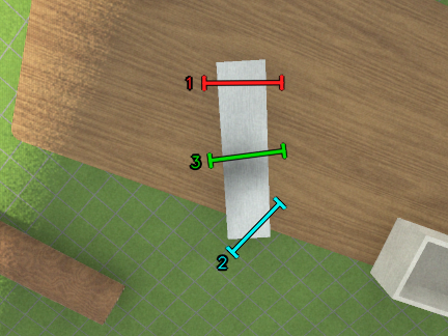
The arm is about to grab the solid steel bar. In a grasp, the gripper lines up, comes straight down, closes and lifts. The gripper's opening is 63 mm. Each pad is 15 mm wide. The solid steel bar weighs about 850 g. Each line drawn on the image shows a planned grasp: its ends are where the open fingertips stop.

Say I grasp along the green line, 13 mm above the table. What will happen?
It's held firmly, and lifts cleanly.
